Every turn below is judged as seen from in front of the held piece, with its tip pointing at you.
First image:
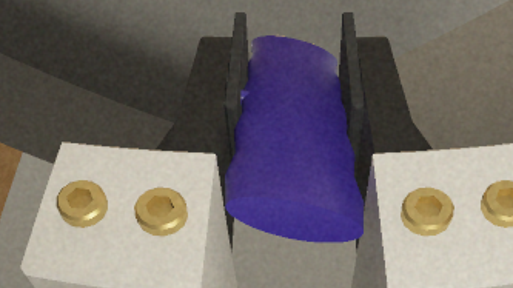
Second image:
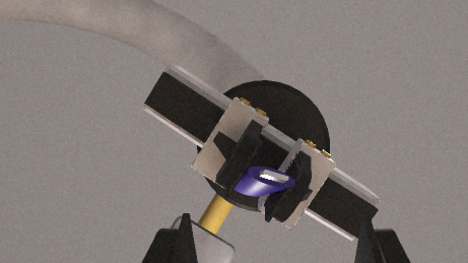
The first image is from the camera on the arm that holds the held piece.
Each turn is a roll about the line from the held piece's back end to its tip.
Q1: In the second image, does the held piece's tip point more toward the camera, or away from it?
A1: toward
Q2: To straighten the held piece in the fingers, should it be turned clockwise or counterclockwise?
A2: clockwise
